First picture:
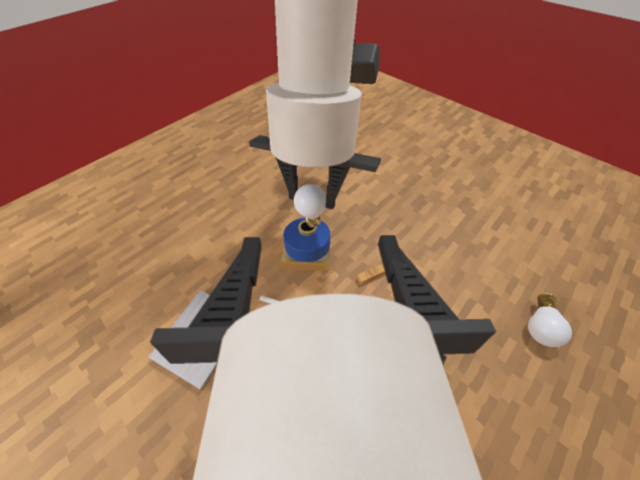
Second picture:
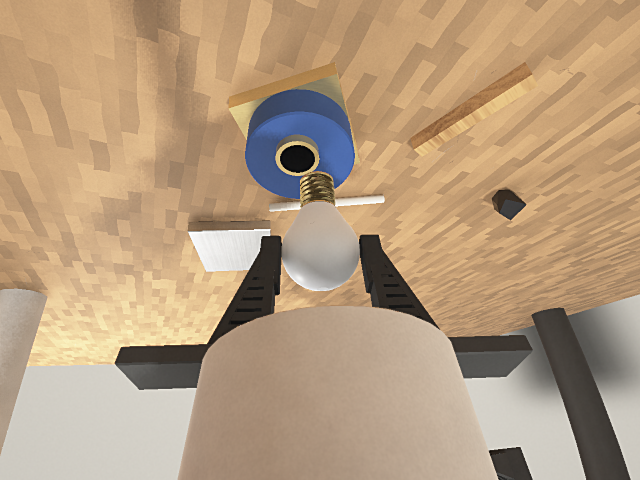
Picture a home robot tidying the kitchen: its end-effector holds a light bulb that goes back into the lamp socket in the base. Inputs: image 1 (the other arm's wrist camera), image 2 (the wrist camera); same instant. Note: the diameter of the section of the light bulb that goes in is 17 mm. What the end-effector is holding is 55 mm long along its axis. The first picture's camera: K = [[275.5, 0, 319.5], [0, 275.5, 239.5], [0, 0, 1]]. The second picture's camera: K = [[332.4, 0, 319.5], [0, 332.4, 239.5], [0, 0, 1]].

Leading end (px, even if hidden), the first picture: [313, 221]
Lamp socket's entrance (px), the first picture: [307, 226]
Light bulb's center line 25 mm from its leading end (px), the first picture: [311, 208]
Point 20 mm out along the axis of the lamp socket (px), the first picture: [306, 214]
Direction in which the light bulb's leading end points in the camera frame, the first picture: [0.07, 0.51, 0.86]
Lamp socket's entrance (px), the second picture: [297, 159]
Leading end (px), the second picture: [316, 180]
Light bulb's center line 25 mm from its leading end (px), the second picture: [319, 226]
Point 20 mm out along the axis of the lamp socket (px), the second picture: [297, 187]
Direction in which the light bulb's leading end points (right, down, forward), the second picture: [-0.05, -0.91, 0.42]
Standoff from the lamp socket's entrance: 13.4 mm
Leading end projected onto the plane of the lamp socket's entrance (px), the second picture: [315, 162]
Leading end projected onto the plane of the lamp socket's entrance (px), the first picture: [313, 229]
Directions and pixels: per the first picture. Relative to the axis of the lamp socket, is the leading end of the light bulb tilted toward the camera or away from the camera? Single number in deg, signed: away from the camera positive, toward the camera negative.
+11
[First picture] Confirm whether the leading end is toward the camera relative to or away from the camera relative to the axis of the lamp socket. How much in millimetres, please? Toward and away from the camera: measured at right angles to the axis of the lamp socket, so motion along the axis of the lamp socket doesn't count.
5.7 mm toward
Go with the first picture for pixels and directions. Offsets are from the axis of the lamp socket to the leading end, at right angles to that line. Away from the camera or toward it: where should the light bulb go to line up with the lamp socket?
Away from it
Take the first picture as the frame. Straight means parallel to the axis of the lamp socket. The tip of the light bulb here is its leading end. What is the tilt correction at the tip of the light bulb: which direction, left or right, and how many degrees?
Left, 4°
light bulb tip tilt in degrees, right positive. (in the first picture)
4
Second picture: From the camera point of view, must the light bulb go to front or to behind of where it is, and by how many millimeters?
To front, 2.3 mm
